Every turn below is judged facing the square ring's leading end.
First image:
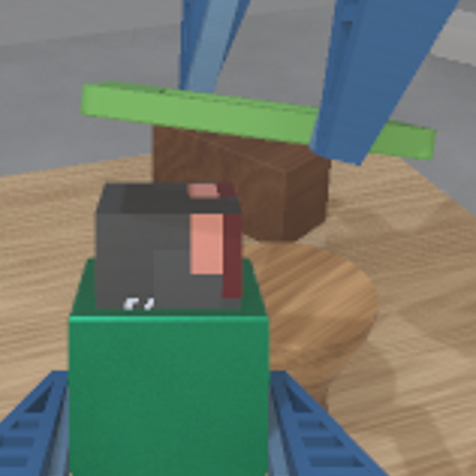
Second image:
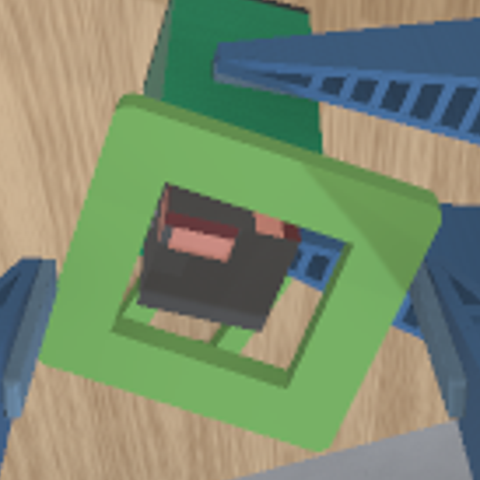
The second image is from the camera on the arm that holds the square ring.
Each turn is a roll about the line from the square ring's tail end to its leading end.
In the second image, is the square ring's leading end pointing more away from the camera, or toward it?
away
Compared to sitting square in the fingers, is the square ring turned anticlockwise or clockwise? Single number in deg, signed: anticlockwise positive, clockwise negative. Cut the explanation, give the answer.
19
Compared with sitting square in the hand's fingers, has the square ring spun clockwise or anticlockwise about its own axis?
anticlockwise
